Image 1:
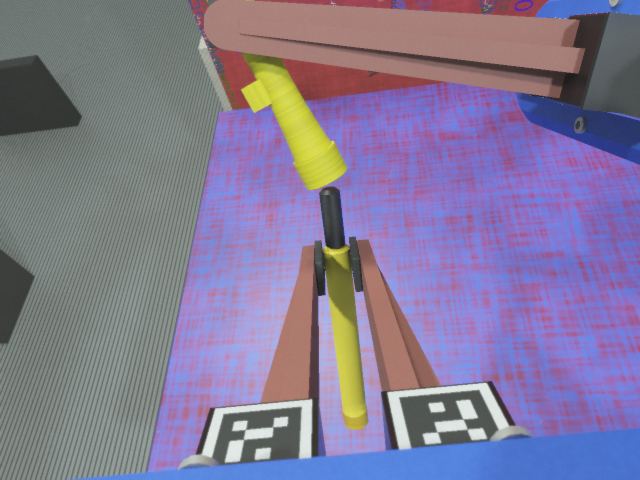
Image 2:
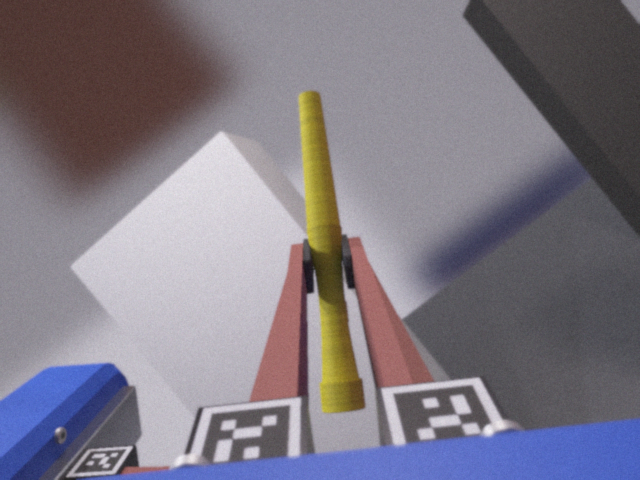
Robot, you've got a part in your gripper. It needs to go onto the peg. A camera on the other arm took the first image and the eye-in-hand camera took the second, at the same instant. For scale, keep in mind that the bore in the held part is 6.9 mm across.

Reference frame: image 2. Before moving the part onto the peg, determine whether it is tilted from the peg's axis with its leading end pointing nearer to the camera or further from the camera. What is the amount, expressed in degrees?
Nearer, 21.0°

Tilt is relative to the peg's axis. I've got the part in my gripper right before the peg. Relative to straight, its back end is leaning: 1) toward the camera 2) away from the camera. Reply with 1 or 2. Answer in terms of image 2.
2

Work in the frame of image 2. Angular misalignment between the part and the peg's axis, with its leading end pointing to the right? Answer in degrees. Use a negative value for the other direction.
+0.7

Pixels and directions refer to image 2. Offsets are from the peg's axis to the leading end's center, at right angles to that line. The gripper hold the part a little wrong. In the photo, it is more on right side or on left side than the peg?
Left side
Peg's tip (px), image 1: (329,188)
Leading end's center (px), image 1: (327,178)
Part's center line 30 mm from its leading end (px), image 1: (273,77)
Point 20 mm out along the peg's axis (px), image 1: (321,122)
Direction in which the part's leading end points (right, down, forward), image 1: [0.47, 0.82, 0.32]
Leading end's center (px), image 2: (344,410)
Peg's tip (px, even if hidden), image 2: (393,427)
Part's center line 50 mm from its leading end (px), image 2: (325,240)
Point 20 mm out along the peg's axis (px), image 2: (386,360)
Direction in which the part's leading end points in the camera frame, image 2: [0.10, 0.97, -0.24]
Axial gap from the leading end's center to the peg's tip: 6.7 mm
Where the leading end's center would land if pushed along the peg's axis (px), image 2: (346,432)
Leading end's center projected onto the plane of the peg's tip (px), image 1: (330,201)

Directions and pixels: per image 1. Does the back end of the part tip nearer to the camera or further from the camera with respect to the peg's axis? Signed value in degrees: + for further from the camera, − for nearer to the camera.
+0.3
